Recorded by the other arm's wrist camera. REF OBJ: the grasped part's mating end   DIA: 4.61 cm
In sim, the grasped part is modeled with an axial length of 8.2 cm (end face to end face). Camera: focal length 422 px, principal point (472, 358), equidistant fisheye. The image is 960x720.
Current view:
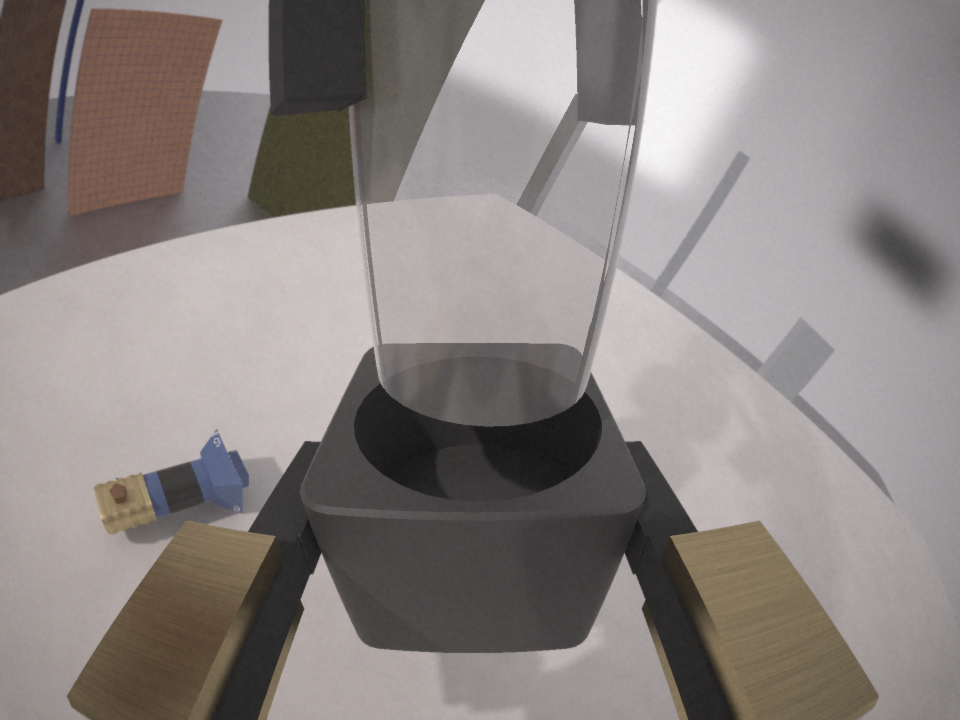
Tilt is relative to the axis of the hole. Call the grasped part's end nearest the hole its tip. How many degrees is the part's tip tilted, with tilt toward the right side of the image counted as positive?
-2°

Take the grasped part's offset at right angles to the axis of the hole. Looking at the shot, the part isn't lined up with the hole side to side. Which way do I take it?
Left
